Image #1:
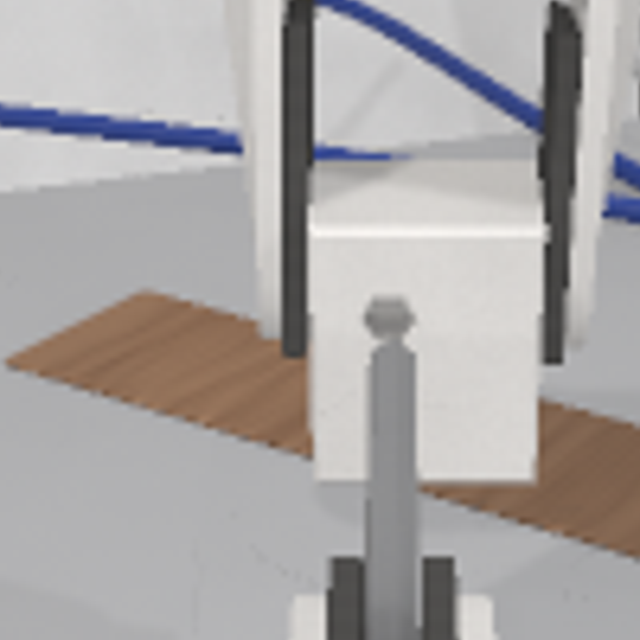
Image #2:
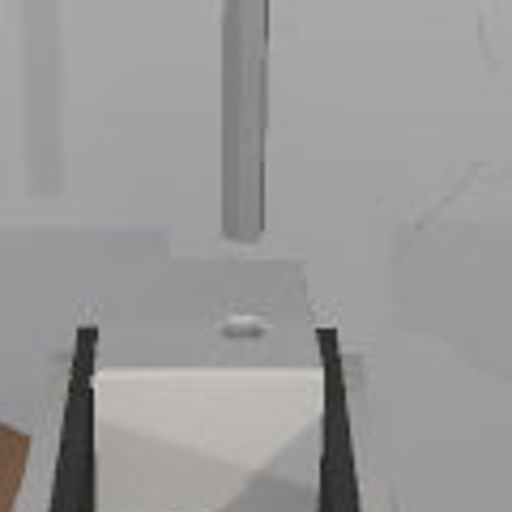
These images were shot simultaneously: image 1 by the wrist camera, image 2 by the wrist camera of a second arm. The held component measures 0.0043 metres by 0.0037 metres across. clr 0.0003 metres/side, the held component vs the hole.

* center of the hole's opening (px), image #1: [388, 323]
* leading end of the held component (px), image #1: [392, 358]
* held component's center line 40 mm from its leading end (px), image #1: [392, 624]
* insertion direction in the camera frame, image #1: [-0.05, -0.57, 0.82]
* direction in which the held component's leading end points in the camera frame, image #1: [-0.05, -0.57, 0.82]
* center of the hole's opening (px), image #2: [243, 327]
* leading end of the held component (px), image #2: [242, 235]
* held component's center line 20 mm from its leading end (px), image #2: [245, 28]
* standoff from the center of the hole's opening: 11 mm
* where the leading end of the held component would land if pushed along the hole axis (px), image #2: [240, 337]
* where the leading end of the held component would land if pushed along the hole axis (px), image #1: [392, 302]
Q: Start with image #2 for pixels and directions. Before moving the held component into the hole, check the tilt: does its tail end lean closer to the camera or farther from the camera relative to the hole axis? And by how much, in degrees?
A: 0°
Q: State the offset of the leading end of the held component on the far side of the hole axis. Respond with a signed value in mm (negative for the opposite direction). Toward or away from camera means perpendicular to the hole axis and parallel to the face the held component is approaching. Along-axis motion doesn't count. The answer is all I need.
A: -2
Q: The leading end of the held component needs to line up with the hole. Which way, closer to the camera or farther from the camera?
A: farther
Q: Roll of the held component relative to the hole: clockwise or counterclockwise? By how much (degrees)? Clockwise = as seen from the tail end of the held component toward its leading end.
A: Can't tell exactly from this view: probably between 11° clockwise and 26° counterclockwise. A closer look or another angle would help.
